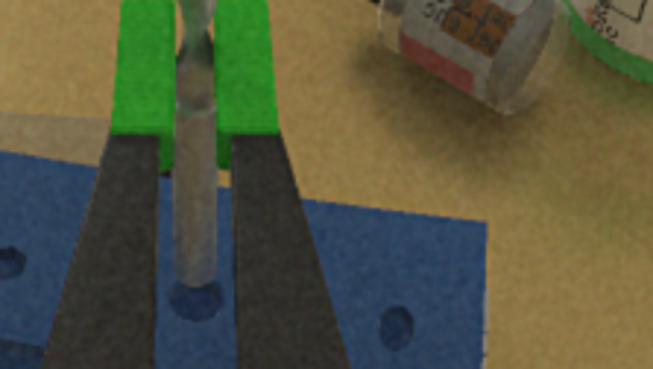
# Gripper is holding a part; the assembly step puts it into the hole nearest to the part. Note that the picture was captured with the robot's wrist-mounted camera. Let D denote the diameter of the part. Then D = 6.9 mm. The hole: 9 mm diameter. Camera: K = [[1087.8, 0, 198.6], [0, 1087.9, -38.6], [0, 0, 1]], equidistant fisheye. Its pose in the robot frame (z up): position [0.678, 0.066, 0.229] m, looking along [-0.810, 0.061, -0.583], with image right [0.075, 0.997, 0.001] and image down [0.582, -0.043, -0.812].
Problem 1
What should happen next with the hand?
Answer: It's lined up and straight, so guide it straight in.
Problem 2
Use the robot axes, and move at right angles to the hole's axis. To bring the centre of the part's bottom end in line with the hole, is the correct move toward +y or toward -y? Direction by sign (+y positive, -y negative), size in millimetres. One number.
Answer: 0.2
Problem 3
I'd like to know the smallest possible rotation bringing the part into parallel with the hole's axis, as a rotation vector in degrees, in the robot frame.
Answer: [0, 0, 0]
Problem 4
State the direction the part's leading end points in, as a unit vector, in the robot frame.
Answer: [0.00, 0.00, -1.00]
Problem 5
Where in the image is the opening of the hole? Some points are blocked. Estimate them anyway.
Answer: (196, 298)
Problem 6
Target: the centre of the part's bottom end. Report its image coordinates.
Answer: (195, 273)
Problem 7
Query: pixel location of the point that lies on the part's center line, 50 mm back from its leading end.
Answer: (194, 43)
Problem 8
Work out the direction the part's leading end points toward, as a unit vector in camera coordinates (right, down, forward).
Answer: [0.00, 0.81, 0.58]
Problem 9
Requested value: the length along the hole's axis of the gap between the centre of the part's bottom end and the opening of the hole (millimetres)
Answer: 7.8 mm
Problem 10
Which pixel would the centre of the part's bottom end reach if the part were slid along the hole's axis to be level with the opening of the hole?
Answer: (195, 300)
